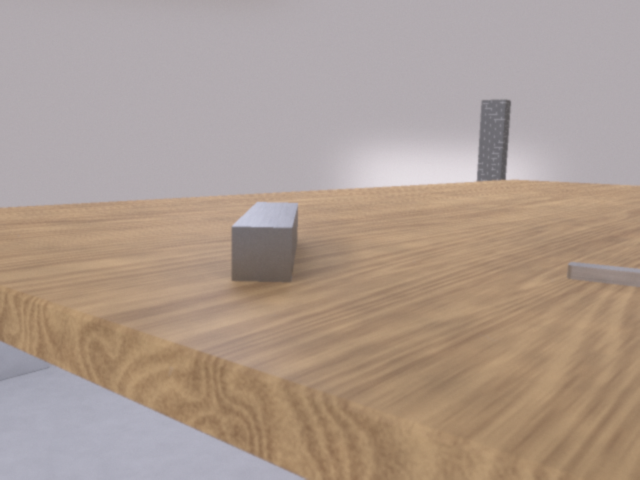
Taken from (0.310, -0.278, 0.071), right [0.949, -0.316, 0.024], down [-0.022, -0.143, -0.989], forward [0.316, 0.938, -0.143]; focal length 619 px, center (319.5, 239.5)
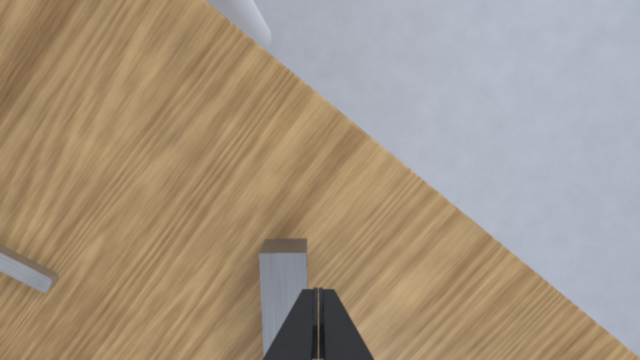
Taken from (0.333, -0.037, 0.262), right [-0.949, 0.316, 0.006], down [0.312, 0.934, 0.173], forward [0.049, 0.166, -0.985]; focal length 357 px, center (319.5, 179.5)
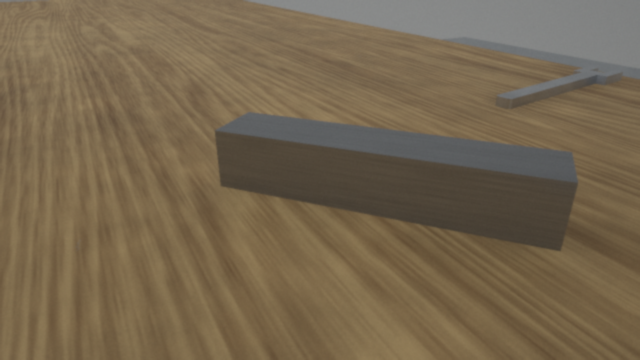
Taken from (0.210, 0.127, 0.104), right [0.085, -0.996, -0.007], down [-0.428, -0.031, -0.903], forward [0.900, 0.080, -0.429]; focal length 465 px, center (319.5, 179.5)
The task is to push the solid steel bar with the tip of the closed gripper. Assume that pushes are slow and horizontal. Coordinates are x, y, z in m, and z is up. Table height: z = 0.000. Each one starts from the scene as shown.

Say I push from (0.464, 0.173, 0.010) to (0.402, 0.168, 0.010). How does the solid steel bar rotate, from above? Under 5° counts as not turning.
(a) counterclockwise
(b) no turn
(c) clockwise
a

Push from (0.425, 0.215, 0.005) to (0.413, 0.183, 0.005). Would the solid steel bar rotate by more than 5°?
No

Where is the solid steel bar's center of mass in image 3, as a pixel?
(379, 170)

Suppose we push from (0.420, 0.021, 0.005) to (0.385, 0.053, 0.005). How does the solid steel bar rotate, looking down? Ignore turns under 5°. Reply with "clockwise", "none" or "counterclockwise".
clockwise

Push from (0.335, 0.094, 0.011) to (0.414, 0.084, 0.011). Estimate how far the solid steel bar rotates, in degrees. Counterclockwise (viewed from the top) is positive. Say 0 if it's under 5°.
25

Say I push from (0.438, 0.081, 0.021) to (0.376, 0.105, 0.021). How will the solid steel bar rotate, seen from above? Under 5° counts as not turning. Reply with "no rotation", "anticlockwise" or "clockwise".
clockwise

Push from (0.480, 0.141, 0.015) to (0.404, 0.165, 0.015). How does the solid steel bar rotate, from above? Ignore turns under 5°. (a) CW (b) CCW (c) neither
b

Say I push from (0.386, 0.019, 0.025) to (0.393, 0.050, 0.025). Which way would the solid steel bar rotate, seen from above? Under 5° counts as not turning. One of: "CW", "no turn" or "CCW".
no turn

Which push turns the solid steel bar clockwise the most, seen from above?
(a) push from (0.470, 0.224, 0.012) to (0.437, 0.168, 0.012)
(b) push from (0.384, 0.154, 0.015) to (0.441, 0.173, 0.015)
(b)
